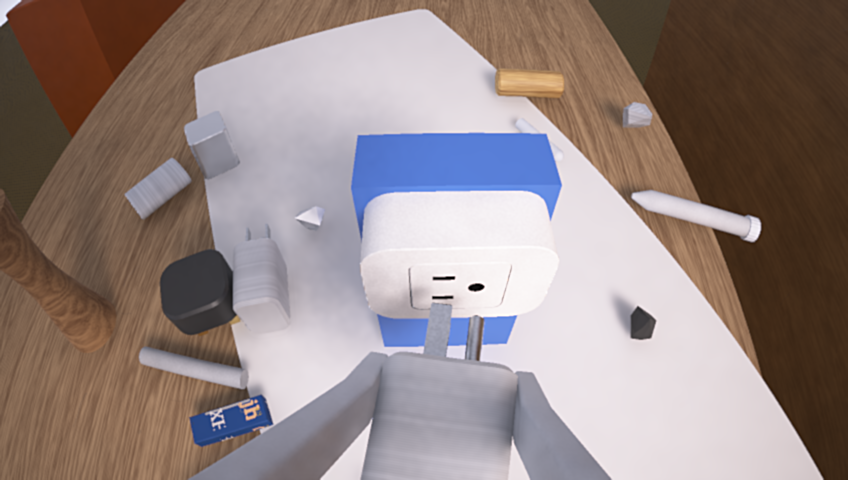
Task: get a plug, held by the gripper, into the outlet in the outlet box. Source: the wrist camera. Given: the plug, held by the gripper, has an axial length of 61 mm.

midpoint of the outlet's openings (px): (458, 287)
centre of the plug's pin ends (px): (458, 315)
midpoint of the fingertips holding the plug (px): (448, 383)
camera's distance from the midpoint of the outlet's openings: 15.0 cm
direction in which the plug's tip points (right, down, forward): [0.15, -0.82, 0.56]
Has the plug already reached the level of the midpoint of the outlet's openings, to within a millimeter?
no
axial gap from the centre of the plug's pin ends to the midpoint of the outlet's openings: 13 mm
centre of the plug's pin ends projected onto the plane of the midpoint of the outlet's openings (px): (455, 279)
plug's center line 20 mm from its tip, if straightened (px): (461, 376)
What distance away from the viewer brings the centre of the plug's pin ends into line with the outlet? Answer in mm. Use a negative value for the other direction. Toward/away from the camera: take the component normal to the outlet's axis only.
6
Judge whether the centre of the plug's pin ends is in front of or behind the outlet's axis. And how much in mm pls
6 mm in front
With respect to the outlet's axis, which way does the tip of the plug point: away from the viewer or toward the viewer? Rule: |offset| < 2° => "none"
none
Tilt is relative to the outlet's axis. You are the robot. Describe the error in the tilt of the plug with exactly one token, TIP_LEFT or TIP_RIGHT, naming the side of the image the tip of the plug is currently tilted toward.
TIP_RIGHT
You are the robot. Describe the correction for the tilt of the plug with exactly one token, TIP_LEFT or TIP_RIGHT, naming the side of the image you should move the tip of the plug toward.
TIP_LEFT
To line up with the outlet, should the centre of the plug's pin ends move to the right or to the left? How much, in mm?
1 mm right
